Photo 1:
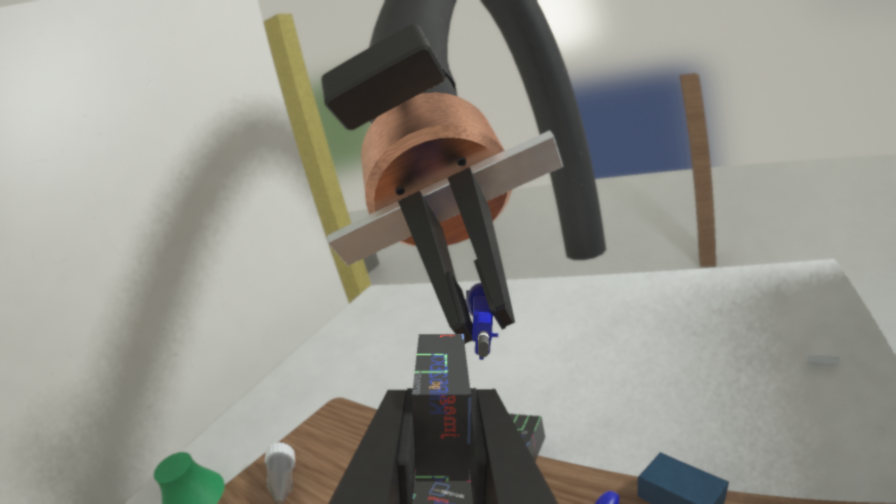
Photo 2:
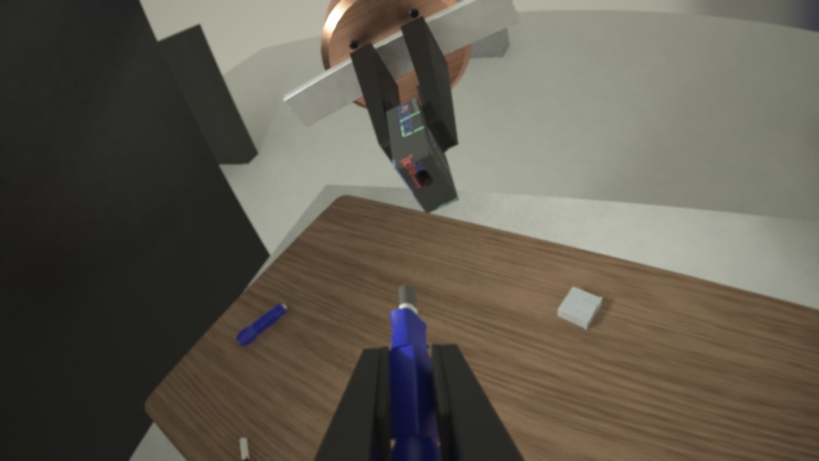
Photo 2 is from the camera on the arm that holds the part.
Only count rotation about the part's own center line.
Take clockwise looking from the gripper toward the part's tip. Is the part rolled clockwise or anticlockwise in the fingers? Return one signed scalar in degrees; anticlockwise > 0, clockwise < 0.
27
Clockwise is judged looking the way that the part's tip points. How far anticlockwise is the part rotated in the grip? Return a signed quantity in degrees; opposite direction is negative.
27
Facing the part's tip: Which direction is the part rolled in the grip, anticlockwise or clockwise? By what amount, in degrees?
27° clockwise
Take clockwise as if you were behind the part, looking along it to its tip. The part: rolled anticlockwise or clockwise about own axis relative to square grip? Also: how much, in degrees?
27° anticlockwise
